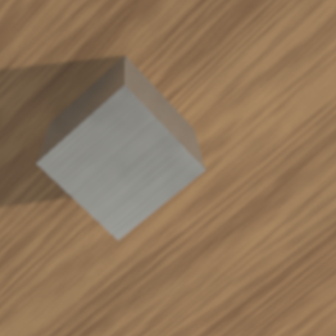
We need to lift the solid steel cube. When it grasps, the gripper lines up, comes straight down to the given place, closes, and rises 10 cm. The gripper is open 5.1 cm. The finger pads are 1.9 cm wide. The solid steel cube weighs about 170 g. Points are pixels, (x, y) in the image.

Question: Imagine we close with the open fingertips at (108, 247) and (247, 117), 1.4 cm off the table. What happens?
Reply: It's held firmly, and lifts cleanly.
